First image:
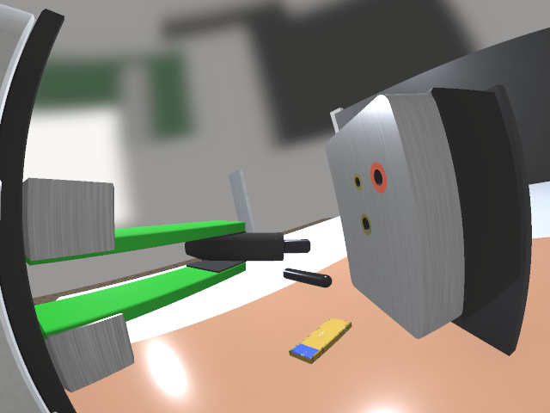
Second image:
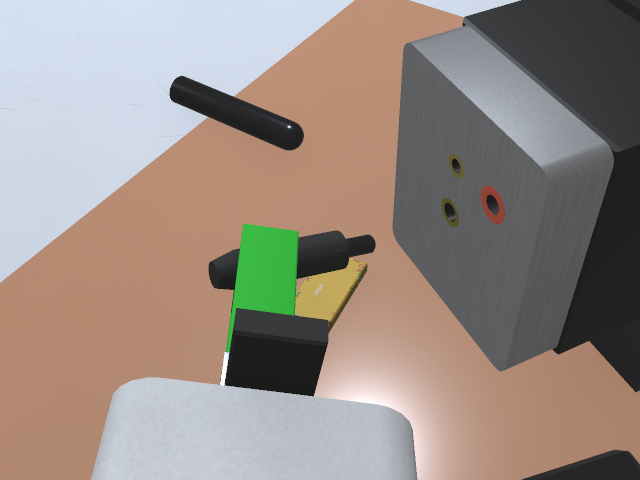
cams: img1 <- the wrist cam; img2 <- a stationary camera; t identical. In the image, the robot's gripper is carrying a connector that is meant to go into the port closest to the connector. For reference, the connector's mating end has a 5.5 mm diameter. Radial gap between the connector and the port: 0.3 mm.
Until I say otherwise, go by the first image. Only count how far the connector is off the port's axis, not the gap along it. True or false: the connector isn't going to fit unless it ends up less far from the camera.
True
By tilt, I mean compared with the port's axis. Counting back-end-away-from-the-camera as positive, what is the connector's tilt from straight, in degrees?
-3 degrees
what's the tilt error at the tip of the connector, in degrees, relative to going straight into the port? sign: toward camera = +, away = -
-3°
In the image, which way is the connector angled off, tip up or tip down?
Tip down
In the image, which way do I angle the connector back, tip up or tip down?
Tip up
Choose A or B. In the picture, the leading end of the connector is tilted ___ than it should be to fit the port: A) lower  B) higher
A
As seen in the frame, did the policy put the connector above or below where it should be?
Below
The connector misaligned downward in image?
Yes
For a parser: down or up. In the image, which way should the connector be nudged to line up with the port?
up
